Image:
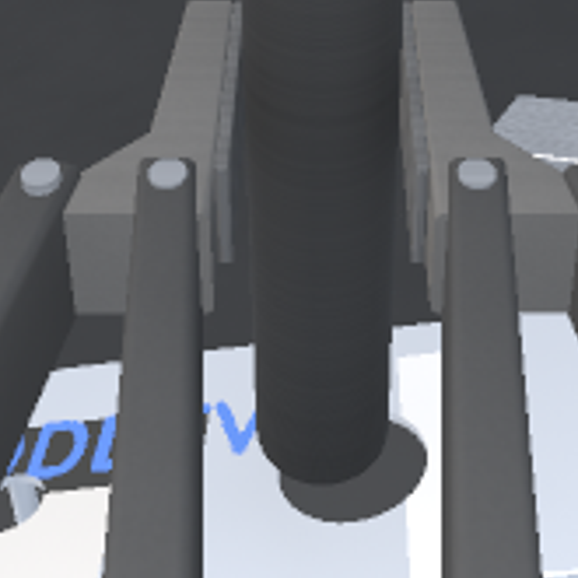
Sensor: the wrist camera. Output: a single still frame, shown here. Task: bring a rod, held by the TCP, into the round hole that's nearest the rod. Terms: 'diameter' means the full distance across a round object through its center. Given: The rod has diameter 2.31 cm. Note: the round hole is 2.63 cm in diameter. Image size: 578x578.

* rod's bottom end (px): [322, 421]
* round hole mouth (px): [352, 462]
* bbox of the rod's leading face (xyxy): [256, 364, 388, 484]
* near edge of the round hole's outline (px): [363, 520]
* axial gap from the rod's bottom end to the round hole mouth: 6.8 mm
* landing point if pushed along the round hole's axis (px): [328, 455]
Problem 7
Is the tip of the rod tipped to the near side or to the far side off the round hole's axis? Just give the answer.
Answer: far side
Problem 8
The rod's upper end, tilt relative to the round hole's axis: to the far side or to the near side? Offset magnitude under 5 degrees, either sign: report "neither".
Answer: near side
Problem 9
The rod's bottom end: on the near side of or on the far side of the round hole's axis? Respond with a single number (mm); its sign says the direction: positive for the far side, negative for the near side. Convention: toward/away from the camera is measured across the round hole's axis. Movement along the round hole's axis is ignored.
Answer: +2.8
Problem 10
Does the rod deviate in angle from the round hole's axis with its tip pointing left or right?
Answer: left
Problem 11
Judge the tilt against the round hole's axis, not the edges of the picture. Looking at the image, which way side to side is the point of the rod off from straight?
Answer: Left
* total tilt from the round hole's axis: 17 degrees
